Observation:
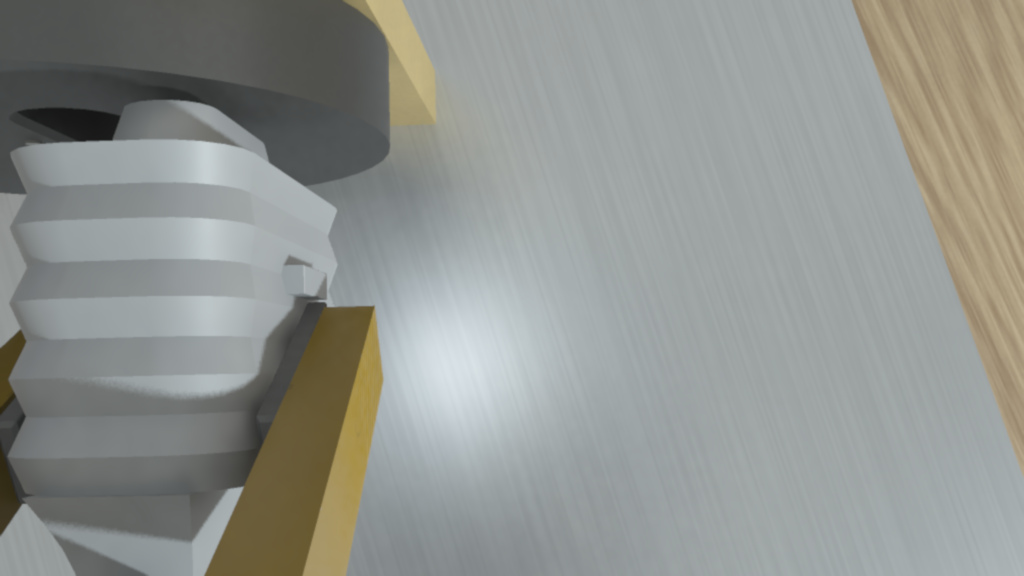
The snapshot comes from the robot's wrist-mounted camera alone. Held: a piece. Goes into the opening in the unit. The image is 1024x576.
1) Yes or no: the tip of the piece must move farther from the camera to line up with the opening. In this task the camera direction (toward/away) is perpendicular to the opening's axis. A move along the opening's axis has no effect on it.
Yes
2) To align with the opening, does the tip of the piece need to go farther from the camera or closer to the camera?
Farther
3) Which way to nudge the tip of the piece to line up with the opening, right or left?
Left
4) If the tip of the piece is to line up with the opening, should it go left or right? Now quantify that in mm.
Left, 10.9 mm
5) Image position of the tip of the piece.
(199, 128)
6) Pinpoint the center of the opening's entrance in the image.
(107, 138)
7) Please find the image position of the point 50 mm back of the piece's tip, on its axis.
(200, 556)
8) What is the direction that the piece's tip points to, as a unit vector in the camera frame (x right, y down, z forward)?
[-0.02, -1.00, 0.08]
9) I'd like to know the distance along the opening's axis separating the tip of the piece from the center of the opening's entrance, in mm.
2.2 mm
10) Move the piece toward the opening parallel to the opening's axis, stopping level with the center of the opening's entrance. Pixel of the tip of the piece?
(199, 110)
